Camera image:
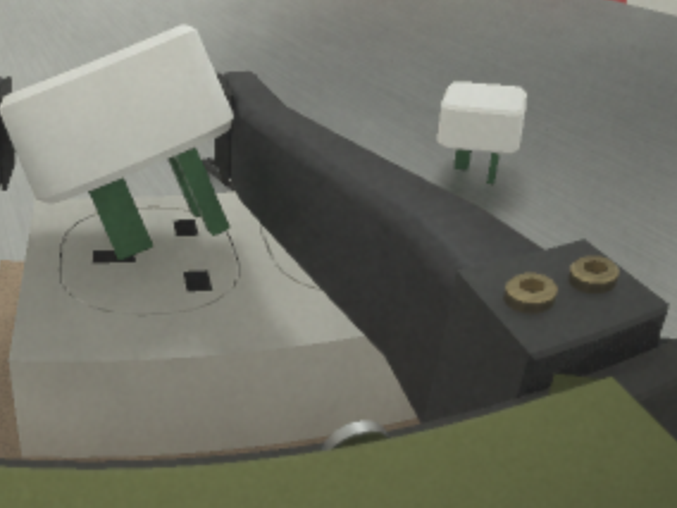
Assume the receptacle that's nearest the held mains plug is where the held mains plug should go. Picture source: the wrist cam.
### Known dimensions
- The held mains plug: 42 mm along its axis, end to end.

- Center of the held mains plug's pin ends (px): (168, 239)
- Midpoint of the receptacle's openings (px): (148, 255)
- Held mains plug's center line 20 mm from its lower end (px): (132, 156)
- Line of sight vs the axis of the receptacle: 56.0°
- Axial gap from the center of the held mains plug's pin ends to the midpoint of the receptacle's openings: 0.0059 m
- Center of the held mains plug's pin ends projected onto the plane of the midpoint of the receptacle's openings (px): (168, 260)
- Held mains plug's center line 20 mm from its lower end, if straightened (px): (169, 157)
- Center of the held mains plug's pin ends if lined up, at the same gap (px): (148, 233)
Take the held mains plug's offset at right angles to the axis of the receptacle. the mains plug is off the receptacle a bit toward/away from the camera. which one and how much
toward, 2.4 mm
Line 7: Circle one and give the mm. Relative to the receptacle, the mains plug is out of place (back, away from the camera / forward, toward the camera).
Forward, toward the camera, 2.4 mm
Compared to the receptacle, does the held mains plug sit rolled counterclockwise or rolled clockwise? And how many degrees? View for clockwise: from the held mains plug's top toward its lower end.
5.4° counterclockwise
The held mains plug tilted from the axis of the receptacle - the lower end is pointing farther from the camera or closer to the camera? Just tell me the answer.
Closer
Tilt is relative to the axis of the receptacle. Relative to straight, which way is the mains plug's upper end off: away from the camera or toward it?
Its upper end is off away from the camera.
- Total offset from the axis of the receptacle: 0.0051 m
